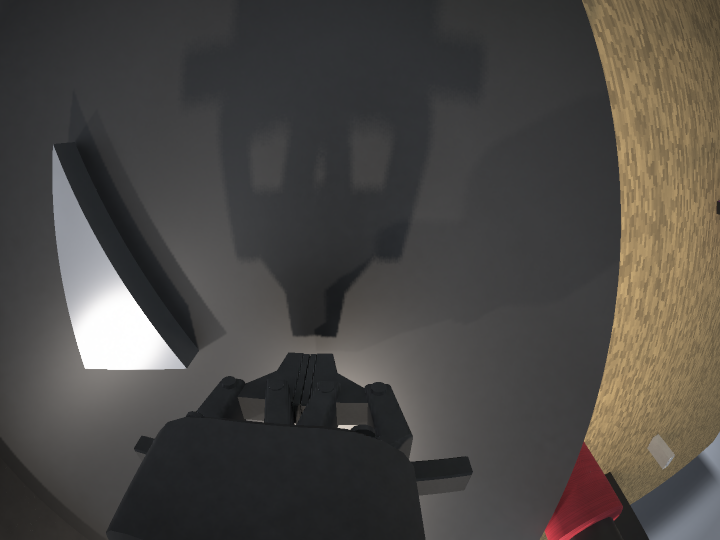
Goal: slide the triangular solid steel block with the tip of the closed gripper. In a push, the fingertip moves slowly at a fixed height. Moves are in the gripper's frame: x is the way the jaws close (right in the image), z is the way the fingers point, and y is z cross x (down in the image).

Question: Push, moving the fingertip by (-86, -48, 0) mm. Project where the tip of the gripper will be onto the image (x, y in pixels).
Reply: (90, 239)

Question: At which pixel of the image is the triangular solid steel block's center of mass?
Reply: (104, 295)

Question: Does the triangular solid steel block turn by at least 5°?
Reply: Yes.
